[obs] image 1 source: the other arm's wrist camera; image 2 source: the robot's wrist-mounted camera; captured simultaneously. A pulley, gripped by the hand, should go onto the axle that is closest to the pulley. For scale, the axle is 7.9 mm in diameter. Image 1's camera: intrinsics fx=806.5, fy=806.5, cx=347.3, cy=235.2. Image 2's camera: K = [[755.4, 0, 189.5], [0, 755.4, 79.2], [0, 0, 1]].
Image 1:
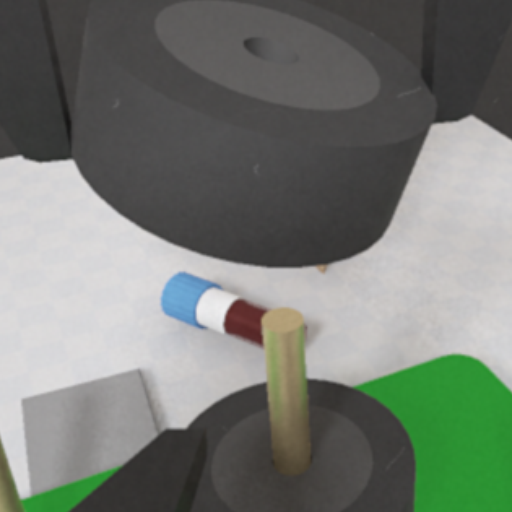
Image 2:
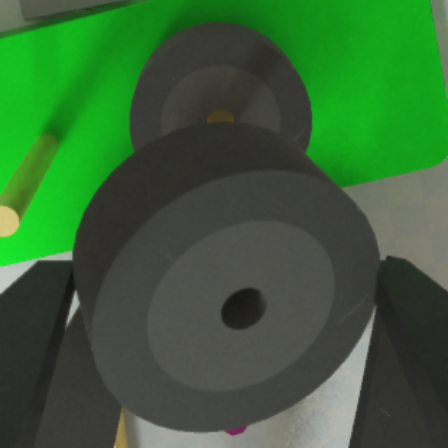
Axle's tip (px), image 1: (282, 319)
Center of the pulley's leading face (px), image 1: (238, 167)
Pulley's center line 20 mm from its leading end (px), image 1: (269, 55)
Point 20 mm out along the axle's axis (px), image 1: (276, 228)
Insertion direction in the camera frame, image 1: [0.01, 0.86, 0.52]
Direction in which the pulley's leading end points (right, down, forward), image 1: [-0.30, 0.79, 0.54]
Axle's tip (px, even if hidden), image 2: (226, 168)
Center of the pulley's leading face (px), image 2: (205, 243)
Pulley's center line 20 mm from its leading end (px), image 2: (242, 306)
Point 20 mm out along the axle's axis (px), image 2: (231, 201)
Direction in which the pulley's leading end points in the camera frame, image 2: [-0.30, -0.34, 0.89]
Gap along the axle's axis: 34.1 mm
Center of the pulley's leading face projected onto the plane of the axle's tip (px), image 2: (202, 180)
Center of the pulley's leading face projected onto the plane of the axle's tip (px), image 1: (254, 333)

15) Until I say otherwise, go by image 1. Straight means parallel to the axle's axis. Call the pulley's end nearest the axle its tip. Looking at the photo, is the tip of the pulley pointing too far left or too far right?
It's pointing too far left.

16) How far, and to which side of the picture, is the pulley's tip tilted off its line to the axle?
17.8° to the left

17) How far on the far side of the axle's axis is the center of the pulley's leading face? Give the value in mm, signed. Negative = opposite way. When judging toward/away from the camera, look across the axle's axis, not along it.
-3.5

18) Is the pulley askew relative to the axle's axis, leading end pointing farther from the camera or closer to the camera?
Farther

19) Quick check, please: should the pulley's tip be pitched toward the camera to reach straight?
Yes
